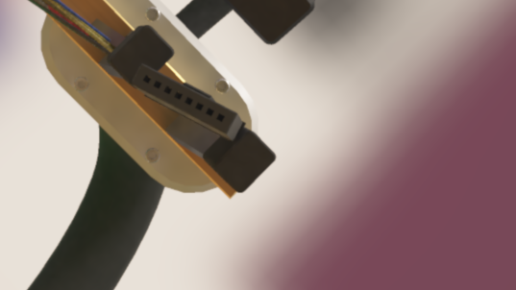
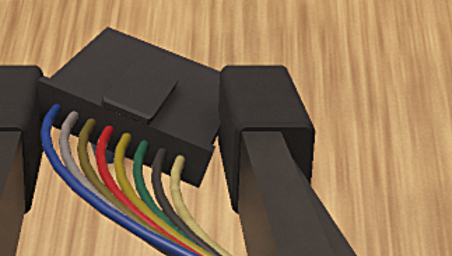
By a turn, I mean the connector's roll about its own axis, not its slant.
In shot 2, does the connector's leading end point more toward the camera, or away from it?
Away

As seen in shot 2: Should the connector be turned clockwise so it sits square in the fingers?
No

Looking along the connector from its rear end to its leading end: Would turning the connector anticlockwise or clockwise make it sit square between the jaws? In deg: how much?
18 degrees anticlockwise

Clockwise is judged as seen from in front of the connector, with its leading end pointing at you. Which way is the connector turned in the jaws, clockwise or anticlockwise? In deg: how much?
18 degrees anticlockwise
